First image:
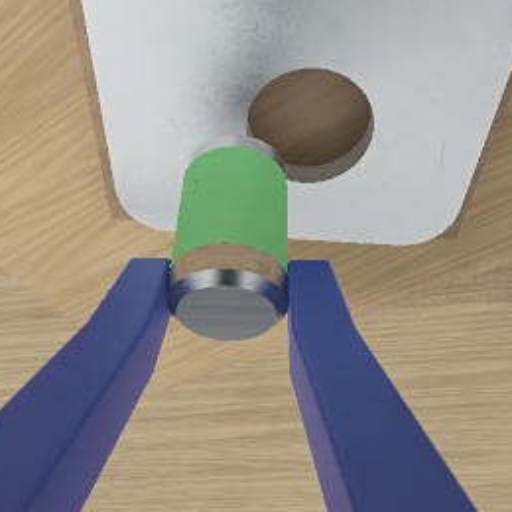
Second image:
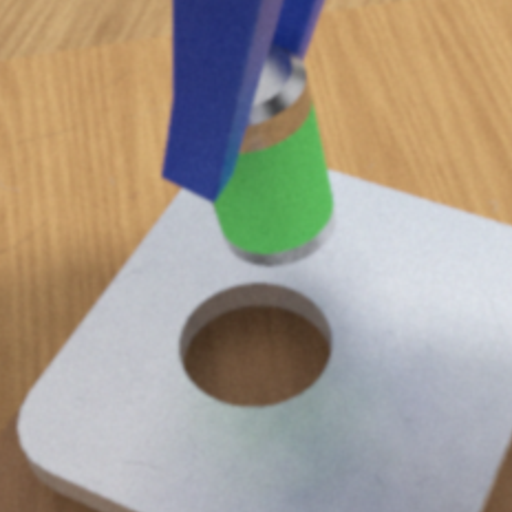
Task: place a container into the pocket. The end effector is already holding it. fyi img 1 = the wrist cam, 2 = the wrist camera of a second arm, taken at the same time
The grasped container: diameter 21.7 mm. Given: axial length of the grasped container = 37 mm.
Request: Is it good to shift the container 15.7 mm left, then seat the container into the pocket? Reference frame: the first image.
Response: Not yet. That move goes the wrong way. Swing the container's tail end 8.3° closer to the camera, pivoting on its leading end. Move the container 15.7 mm right. Then push it straight in.
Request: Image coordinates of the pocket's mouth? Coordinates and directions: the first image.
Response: (309, 130)
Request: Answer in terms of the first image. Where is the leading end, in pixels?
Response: (236, 169)
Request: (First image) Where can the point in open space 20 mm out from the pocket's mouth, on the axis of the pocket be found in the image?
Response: (310, 180)
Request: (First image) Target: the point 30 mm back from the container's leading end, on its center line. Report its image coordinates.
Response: (228, 281)
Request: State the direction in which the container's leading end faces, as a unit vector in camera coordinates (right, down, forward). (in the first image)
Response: [0.03, -0.81, 0.59]
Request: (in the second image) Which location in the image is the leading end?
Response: (281, 230)
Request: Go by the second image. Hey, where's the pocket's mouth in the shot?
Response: (255, 342)
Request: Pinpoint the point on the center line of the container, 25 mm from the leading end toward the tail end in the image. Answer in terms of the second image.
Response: (254, 131)
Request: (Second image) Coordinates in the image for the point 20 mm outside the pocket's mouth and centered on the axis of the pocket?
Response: (248, 275)
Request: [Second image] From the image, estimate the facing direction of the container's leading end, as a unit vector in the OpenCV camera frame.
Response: [0.20, 0.66, 0.73]
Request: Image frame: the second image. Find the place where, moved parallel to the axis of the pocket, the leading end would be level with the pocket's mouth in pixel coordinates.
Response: (284, 282)
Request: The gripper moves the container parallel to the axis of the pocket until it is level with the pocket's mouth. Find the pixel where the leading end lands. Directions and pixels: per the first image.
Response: (241, 131)
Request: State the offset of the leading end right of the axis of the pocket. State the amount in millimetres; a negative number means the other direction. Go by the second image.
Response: +6.7
